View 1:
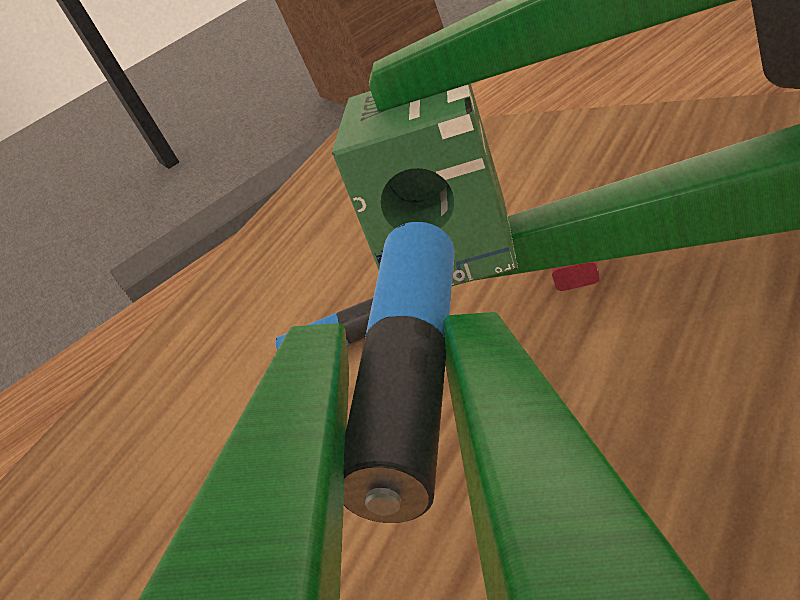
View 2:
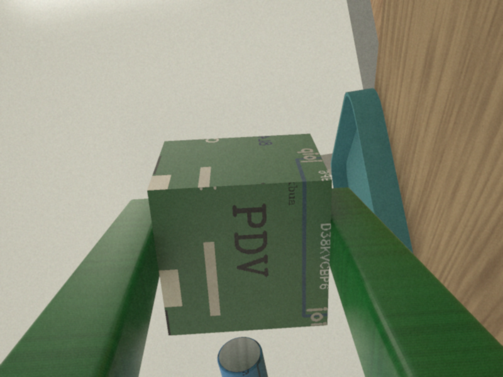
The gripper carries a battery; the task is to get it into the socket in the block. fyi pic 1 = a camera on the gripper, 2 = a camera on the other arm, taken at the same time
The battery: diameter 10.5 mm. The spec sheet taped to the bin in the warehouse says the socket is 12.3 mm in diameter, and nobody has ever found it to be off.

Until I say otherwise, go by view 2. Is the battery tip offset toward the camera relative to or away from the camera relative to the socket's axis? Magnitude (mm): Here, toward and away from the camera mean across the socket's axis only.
Toward, 1 mm

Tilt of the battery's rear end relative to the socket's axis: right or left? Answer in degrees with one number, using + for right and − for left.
+7.1

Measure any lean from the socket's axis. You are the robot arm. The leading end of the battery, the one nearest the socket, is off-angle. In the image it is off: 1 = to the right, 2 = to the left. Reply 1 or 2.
2

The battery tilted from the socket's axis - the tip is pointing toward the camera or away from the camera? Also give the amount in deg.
Toward, 6.6°

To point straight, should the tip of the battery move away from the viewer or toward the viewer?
away

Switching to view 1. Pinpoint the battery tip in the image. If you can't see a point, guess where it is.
(419, 249)

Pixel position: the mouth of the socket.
(417, 202)

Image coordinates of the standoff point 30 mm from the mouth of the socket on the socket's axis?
(414, 293)

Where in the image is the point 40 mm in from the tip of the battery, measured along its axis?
(388, 465)

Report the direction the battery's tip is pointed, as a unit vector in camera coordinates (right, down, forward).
[0.09, -0.63, 0.77]

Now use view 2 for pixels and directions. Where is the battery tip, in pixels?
(239, 354)

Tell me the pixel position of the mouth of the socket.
(234, 291)

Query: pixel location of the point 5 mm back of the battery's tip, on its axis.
(243, 368)

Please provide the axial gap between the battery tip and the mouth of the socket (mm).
17 mm

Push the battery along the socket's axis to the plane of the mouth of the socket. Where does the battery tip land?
(235, 292)

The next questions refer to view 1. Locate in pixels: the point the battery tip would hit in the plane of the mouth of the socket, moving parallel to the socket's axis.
(420, 202)
